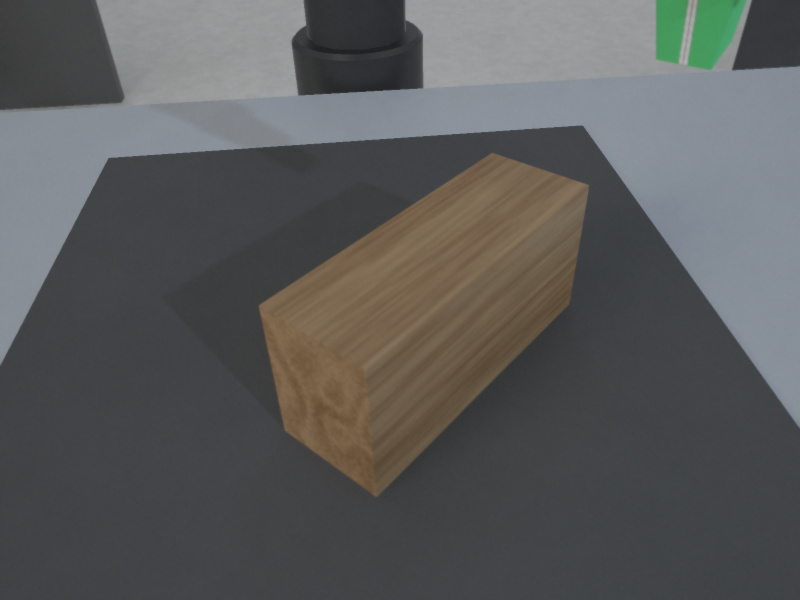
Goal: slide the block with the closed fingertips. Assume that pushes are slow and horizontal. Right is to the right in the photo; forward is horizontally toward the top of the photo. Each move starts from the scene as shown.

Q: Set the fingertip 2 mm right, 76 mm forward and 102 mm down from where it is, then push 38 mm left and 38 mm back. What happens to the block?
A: It slides along with almost no turn.

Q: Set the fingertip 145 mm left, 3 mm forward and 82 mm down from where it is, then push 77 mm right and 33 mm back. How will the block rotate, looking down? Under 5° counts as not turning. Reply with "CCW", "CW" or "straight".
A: CCW

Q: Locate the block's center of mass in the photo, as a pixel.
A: (441, 304)
